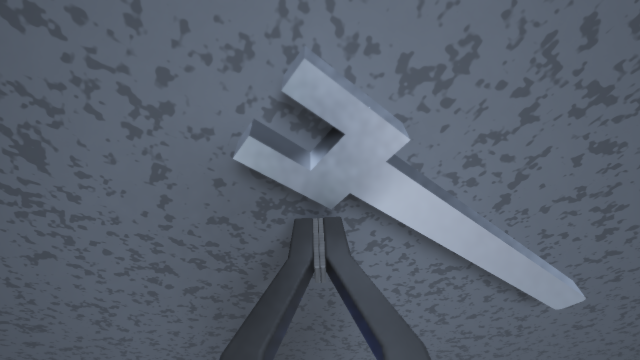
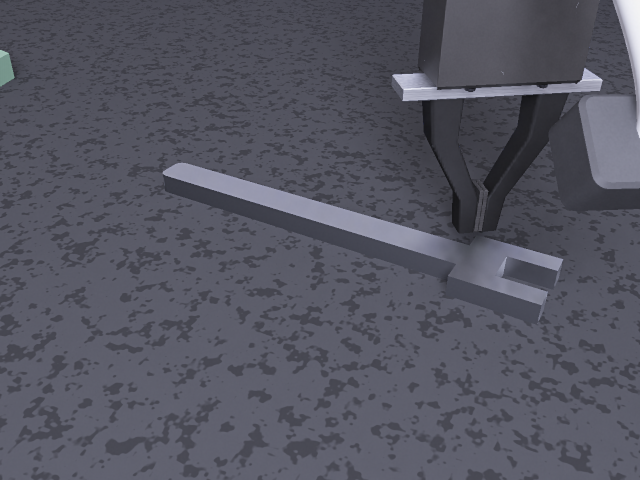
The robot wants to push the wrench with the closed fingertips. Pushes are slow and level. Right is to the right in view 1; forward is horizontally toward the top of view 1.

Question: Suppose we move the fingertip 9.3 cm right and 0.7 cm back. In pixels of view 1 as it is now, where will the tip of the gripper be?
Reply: (515, 229)

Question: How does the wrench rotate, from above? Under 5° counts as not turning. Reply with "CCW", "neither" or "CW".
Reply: neither
